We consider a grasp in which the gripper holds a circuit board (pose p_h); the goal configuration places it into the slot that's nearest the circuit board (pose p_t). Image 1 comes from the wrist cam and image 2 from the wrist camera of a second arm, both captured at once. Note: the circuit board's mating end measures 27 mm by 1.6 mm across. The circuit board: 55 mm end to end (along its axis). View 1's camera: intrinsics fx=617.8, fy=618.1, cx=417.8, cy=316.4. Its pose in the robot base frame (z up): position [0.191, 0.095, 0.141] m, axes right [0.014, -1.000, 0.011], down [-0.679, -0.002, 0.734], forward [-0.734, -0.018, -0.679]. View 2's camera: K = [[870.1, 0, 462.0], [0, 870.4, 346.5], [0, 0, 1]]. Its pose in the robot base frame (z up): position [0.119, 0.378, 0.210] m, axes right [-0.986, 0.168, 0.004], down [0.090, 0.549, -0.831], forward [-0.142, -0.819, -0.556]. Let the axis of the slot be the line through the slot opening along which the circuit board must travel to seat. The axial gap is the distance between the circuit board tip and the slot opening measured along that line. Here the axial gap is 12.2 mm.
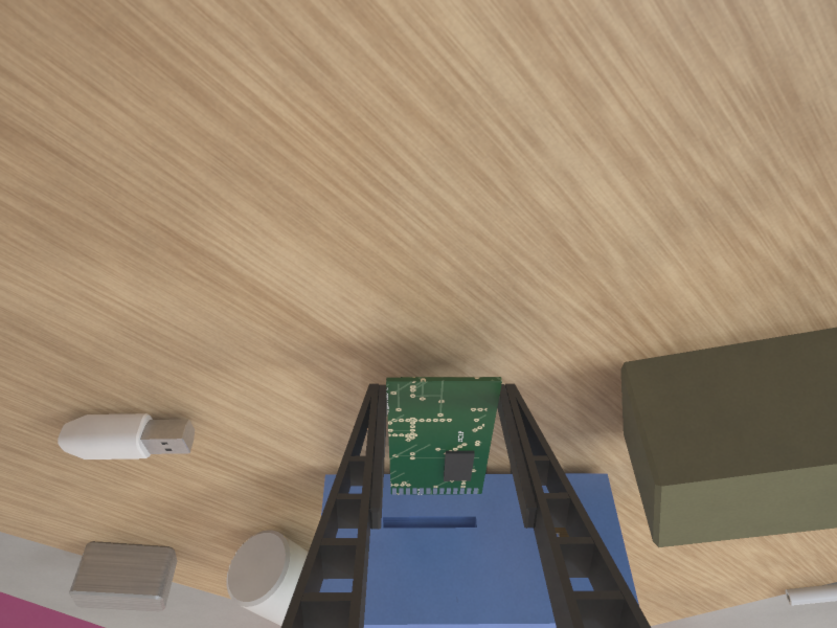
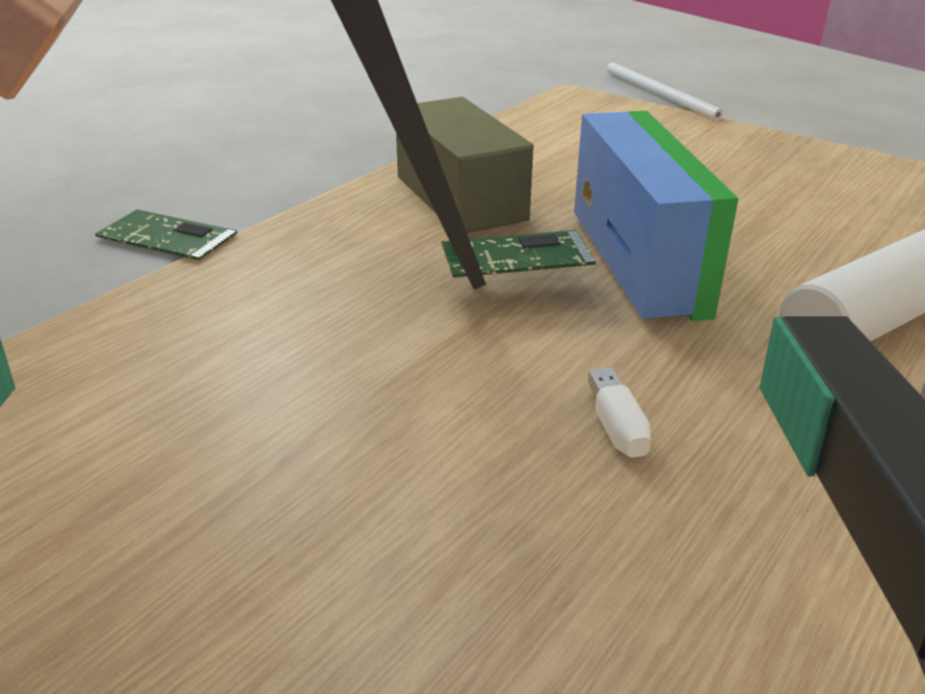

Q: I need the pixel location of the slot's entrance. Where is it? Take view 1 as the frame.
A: (429, 522)

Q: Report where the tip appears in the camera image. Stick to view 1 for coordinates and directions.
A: (436, 492)

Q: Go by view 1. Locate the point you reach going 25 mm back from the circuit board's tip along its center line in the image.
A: (439, 447)

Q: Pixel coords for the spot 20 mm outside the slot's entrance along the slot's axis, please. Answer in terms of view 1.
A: (431, 491)

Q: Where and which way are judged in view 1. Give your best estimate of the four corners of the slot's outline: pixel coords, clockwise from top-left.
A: (382, 516), (476, 516), (477, 527), (382, 528)

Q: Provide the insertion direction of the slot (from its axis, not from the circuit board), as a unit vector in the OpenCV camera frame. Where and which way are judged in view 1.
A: [-0.01, 0.68, 0.73]

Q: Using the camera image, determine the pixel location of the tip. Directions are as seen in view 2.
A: (585, 246)

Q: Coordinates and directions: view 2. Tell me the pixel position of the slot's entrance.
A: (618, 237)

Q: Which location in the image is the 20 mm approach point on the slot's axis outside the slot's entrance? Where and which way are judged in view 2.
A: (568, 241)

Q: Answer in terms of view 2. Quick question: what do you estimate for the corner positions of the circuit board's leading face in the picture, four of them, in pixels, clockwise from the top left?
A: (576, 229), (596, 261), (595, 264), (576, 233)

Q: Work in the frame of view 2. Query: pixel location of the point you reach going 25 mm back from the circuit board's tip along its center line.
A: (523, 252)

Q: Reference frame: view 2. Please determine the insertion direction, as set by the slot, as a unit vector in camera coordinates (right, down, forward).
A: [0.99, -0.09, 0.14]

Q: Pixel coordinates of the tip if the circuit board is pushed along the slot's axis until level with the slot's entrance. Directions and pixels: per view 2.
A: (615, 244)

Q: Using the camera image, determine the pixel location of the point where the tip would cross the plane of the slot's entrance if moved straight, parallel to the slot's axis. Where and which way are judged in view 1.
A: (435, 510)

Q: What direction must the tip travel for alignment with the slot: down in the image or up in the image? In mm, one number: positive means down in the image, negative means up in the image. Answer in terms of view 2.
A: -3

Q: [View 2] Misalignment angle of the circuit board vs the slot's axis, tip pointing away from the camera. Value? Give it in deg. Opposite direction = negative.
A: -0.1

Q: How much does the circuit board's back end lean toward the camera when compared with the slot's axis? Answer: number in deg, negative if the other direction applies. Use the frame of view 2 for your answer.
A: -0.1

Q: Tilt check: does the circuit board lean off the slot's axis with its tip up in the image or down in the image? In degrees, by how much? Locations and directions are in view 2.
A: 0.6 degrees up

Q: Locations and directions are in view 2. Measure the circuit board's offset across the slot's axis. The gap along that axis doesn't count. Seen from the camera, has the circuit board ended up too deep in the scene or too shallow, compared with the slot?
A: Too deep

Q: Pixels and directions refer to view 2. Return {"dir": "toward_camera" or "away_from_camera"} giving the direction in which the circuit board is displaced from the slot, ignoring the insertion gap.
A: {"dir": "away_from_camera"}

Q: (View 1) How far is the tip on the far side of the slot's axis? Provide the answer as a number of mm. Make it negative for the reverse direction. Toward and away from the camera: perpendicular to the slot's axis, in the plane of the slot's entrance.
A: 4
